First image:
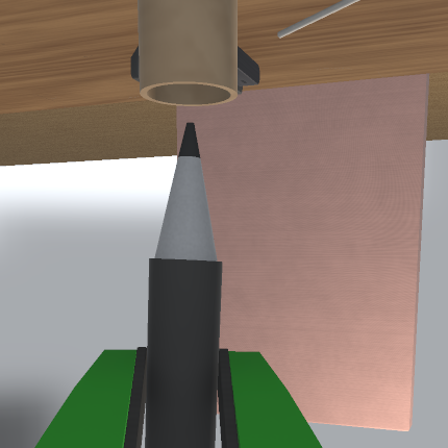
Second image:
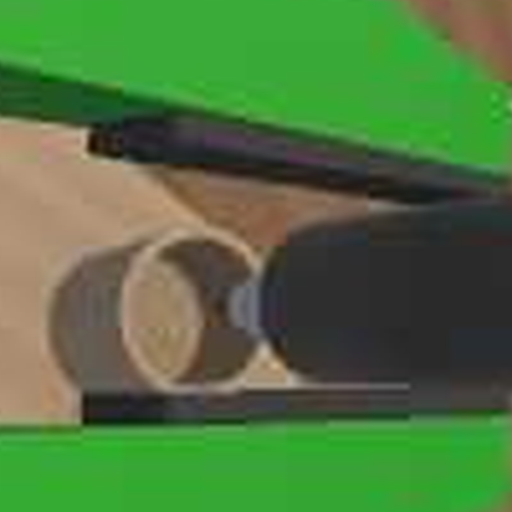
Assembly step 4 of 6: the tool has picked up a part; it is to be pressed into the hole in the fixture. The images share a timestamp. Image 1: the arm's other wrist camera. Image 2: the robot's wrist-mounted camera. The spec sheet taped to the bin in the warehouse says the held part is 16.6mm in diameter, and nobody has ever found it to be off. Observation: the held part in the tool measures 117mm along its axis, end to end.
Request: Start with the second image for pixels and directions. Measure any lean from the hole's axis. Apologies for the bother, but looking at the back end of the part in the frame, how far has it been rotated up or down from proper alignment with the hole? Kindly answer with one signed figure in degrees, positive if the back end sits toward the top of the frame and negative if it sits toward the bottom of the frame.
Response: -2°
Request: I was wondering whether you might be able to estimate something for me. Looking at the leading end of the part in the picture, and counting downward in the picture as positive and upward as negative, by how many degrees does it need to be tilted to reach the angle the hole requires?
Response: +2°
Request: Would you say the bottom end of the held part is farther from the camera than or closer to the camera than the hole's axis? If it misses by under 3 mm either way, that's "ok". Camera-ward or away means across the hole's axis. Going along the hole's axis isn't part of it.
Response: ok
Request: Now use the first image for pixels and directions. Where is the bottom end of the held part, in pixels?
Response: (190, 123)
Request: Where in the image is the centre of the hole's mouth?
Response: (188, 94)
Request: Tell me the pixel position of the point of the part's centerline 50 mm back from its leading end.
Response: (183, 349)
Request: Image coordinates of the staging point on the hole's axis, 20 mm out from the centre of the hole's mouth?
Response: (189, 190)
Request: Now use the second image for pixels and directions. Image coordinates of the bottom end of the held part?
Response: (223, 307)
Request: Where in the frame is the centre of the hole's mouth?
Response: (199, 312)
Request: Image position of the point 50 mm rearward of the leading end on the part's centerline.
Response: (426, 297)
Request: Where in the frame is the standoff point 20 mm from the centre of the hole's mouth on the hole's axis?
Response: (265, 301)
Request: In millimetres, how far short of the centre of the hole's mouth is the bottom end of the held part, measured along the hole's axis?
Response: 5.6 mm
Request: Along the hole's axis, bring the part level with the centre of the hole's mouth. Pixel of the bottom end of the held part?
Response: (205, 310)
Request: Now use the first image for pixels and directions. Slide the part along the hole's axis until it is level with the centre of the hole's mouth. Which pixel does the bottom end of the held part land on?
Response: (190, 95)
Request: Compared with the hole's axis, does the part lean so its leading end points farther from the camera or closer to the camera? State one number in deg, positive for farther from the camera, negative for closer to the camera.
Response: 1
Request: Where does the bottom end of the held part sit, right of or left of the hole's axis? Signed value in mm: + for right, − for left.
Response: 0.3
